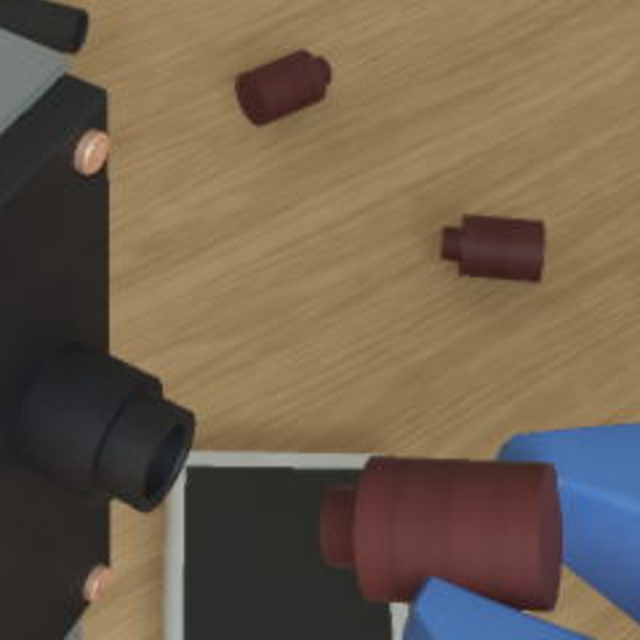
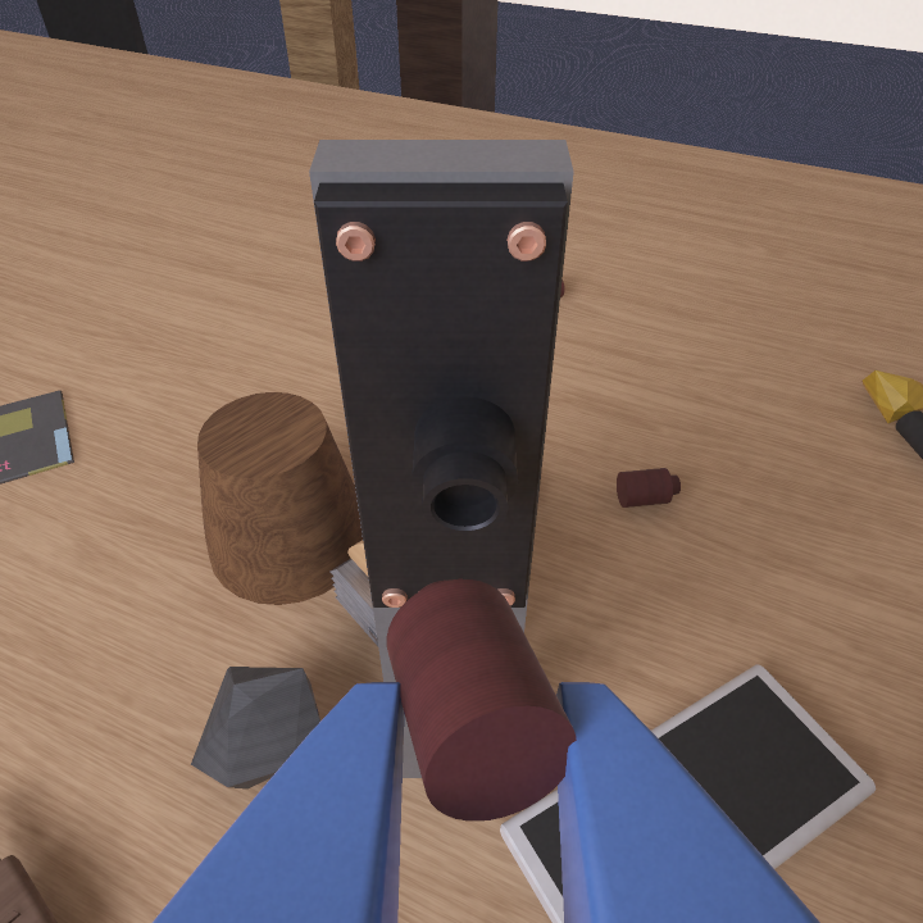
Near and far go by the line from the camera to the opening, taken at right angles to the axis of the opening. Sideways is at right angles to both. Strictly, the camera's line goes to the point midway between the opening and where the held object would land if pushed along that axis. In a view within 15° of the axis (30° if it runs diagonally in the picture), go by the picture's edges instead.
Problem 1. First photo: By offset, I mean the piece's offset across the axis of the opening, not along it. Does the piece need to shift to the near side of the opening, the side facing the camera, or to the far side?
far
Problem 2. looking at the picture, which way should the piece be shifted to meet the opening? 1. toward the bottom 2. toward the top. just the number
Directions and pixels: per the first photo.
1
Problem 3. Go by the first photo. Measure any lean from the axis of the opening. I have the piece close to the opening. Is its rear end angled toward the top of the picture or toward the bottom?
Top
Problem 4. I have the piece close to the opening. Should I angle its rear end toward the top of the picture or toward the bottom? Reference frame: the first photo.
Bottom
